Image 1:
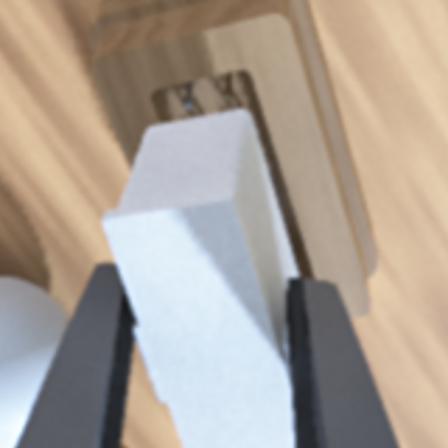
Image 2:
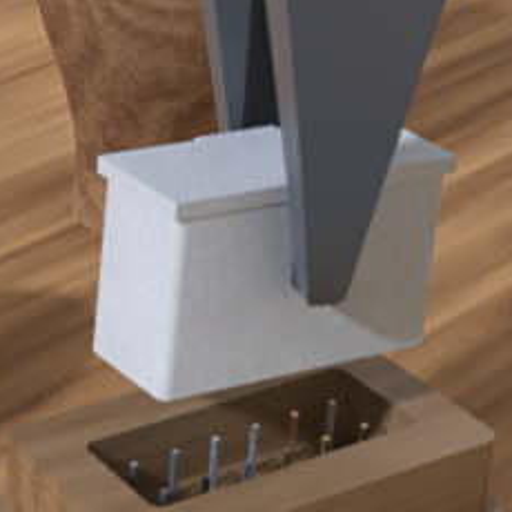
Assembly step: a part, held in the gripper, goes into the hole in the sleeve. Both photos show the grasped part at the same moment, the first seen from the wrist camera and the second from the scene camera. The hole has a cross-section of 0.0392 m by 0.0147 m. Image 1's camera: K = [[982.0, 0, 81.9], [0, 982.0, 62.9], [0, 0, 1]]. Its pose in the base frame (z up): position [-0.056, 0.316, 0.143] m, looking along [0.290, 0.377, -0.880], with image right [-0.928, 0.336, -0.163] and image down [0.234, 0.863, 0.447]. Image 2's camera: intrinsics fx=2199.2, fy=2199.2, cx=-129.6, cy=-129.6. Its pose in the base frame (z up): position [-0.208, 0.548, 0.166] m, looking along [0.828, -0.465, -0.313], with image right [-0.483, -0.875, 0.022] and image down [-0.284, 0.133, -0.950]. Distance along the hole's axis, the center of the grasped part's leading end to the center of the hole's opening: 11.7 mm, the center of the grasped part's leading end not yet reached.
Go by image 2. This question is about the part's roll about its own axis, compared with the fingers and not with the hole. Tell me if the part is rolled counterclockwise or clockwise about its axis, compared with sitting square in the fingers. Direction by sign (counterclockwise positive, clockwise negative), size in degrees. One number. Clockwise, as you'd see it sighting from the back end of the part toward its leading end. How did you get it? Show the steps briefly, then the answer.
Across its leading end, its midline runs from x=123, y=376 to x=386, y=320
Square in the fingers, that would run from x=100, y=351 to x=415, y=343
So it's rolled about 19° counterclockwise
Answer: 19

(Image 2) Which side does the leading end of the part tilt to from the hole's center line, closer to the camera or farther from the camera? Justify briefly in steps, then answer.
Leading end at x=259, y=347
20 mm back along its center line: x=276, y=189
If it were straight, that would be at x=273, y=194
The difference has a component of 6.0 px farther from the camera
At about 3.8 px/mm, that's 6.0 / 3.8 = 1.6 mm
Its back end leans asin(1.6 / 20) = 5° that way, so its leading end points closer to the camera
Answer: closer

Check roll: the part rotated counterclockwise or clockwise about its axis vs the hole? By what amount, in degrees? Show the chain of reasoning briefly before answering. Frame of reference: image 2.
Across its leading end, its midline runs from x=123, y=376 to x=386, y=320
Matched to the hole, that would run from x=125, y=377 to x=385, y=319
So it's rolled about 1° clockwise
Answer: clockwise, 1 degree

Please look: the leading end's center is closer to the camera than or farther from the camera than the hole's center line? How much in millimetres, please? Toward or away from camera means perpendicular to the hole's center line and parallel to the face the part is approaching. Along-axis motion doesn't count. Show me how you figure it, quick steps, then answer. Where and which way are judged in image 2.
Image 2: leading end at x=259, y=347, hole at x=252, y=433
Image 1: leading end at x=234, y=241, hole at x=236, y=193
Let g be the gap along the axis, d the offset away from image 2's camera, and s the offset to the right in image 2
s ≈ 0.0 mm
In image 2 it looks 9.9 mm out along the axis: 0.85 g + 0.53 d = 9.9
In image 1 it looks 0.0 mm across the axis (right is positive): -0.92 d + 0.39 s = 0.0
Solving: g = 11.6 mm, d = 0.0 mm
Answer: 0.0 mm
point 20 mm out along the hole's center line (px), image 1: x=232, y=279
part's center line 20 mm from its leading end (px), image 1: x=219, y=334
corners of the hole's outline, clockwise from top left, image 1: x=148, y=91, x=249, y=67, x=318, y=287, x=225, y=303
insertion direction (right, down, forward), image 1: [0.16, -0.45, 0.88]
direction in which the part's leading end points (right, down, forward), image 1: [0.23, -0.40, 0.89]
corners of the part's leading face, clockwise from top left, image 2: x=88, y=349, x=347, y=296, x=427, y=345, x=161, y=404
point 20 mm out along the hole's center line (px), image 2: x=265, y=285
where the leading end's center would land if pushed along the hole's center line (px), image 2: x=252, y=433
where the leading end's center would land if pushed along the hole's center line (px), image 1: x=236, y=193

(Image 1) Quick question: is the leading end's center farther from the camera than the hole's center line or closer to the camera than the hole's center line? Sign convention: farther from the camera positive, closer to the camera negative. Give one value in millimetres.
0.0
